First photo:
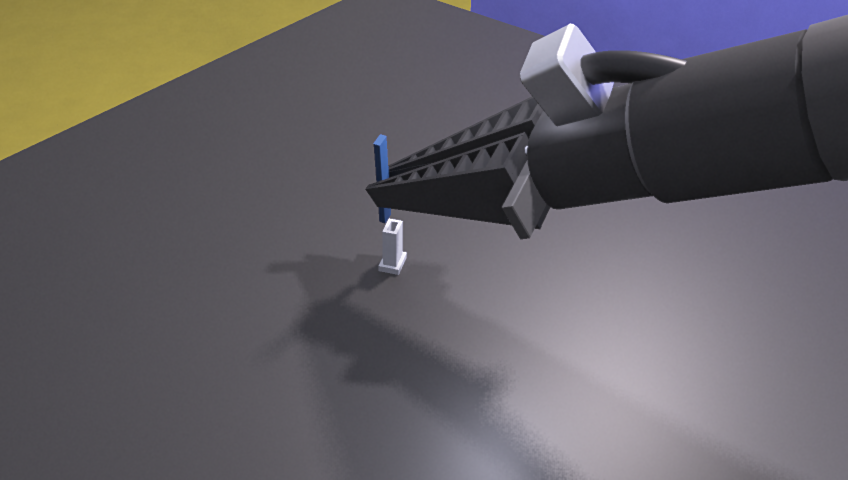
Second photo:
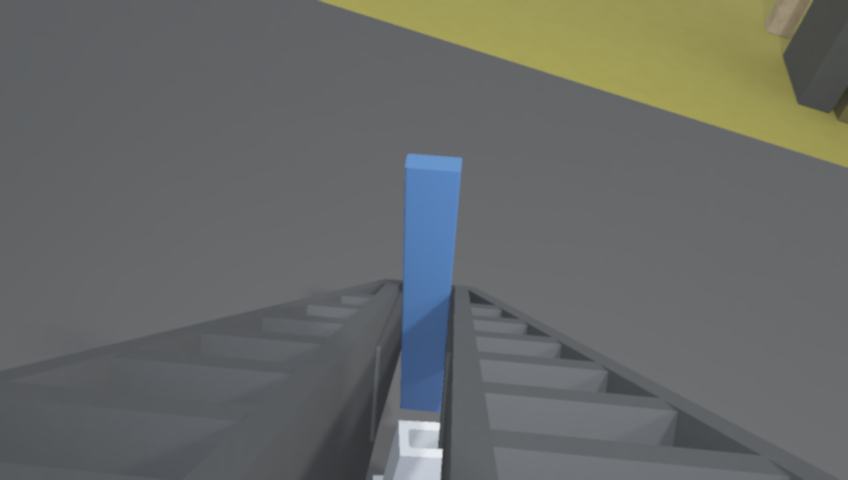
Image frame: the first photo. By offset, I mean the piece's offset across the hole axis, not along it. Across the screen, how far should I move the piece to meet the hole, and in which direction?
4 mm to the right
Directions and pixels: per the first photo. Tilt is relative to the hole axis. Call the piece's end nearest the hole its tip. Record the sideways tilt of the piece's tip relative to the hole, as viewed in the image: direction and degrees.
Right, 2°
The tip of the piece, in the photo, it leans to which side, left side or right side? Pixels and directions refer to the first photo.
right
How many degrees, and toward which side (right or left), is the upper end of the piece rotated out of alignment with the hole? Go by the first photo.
2° to the left
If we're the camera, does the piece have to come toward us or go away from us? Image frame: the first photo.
away from us
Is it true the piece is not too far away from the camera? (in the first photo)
Yes
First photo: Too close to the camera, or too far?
Too close.
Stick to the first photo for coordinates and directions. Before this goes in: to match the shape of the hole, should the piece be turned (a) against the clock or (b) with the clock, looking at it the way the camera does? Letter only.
a
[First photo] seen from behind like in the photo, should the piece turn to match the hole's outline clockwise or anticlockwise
anticlockwise
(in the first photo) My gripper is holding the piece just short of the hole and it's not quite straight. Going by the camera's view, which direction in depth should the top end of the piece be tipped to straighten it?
Away from the camera
